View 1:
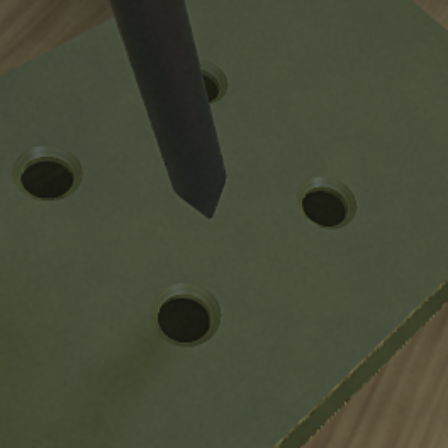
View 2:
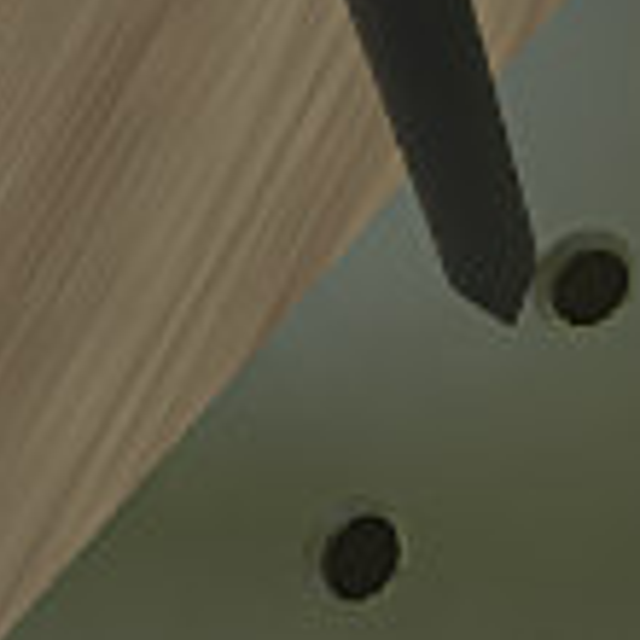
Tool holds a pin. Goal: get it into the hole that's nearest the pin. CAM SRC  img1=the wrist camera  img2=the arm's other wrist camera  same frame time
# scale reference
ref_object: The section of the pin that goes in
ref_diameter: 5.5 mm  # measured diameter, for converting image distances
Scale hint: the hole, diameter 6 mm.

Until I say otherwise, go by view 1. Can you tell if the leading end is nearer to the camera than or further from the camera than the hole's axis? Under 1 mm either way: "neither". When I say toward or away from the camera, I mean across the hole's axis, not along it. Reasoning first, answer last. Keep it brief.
View 1: leading end at x=209, y=215, hole at x=186, y=314
View 2: leading end at x=510, y=321, hole at x=584, y=281
Let g be the gap along the axis, d the offset away from view 1's camera, and s the offset to the right in view 1
s ≈ -0.8 mm
In view 1 it looks 10.7 mm out along the axis: 0.47 g + 0.88 d + 0.01 s = 10.7
In view 2 it looks 1.9 mm out along the axis: 0.5 g - 0.47 d + 0.72 s = 1.9
Solving: g = 10.9 mm, d = 6.3 mm
Final answer: further
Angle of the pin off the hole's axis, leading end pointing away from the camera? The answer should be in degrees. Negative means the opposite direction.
9
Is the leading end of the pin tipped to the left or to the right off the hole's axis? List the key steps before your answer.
Leading end at x=209, y=215
30 mm back along its center line: x=162, y=51
If it were straight, that would be at x=266, y=29
The difference has a component of 91.6 px to the left
At about 11.99 px/mm, that's 91.6 / 11.99 = 7.6 mm
Its rear end leans asin(7.6 / 30) = 15° that way, so its leading end points to the right
Final answer: right
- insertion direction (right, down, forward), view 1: [-0.29, 0.60, 0.74]
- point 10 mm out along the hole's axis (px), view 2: x=525, y=231
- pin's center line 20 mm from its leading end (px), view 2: x=459, y=160
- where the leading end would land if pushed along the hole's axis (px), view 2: x=576, y=369
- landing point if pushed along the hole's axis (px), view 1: x=194, y=265
